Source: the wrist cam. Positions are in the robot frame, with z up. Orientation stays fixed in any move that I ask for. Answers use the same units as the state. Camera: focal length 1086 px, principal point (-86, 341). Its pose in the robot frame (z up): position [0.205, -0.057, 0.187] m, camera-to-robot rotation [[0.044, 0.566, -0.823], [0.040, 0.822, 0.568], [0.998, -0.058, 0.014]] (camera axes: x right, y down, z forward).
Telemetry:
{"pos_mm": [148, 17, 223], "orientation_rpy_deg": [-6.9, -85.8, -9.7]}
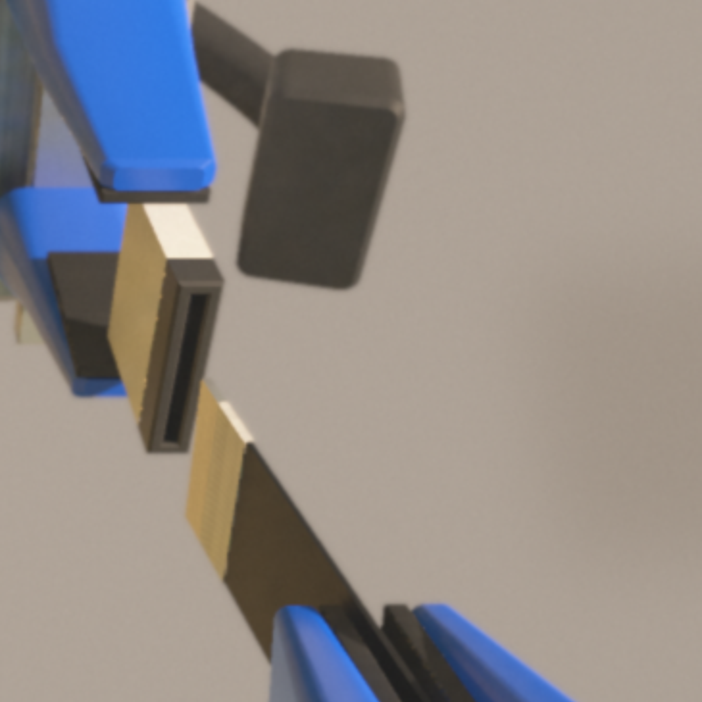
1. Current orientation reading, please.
[-6.9, -85.8, -9.7]

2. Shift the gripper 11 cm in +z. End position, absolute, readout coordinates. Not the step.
[148, 17, 333]
